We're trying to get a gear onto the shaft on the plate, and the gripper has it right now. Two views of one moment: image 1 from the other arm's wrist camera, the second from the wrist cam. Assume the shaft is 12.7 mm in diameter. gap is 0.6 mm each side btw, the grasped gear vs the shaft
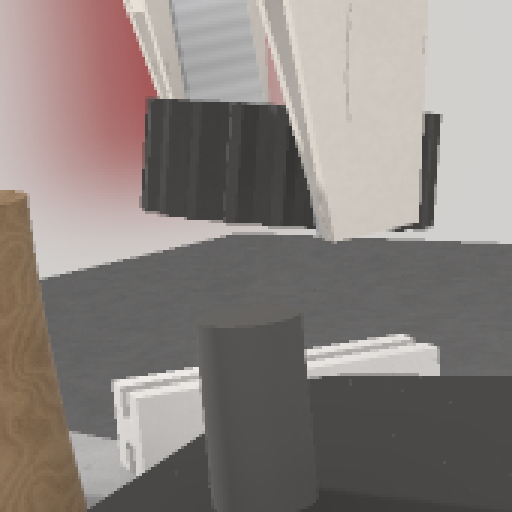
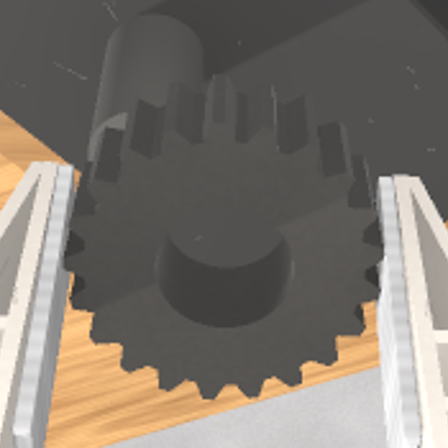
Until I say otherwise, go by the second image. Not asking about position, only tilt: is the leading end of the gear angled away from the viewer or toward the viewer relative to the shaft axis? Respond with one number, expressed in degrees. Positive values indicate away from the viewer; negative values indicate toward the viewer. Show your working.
If it were straight, the gear would be seen about 37° from end-on
It's seen about 28° from end-on
Its back end leans 37 - 28 = 9° toward the viewer, so its leading end points away from the viewer
So: 9
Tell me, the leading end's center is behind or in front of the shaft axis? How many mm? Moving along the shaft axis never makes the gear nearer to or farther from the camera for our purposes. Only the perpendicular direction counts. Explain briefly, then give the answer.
The second image: leading end at (226, 212), shaft at (142, 156)
The first image: leading end at (285, 216), shaft at (247, 316)
Let g be the gap along the axis, d the offset away from the second image's camera, and s the offset to the right in the second image
s ≈ 9.8 mm
In the second image it looks 4.8 mm out along the axis: 0.58 g + 0.81 d - 0.04 s = 4.8
In the first image it looks 10.5 mm out along the axis: 0.98 g - 0.06 d - 0.18 s = 10.5
Solving: g = 12.4 mm, d = -2.4 mm
So: In front, 2.4 mm
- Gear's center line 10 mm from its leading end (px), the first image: (291, 126)
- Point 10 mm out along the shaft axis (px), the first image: (239, 231)
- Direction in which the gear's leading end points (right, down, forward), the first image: [-0.05, 0.99, 0.10]
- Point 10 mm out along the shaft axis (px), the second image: (136, 208)
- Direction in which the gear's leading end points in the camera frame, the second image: [-0.05, -0.47, 0.88]
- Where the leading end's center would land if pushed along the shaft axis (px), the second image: (228, 147)
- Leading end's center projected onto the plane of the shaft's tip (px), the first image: (295, 326)
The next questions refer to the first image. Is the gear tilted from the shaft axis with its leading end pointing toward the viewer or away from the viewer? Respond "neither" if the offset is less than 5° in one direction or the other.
neither
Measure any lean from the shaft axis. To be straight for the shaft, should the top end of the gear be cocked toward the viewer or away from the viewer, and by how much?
Toward the viewer, 3°
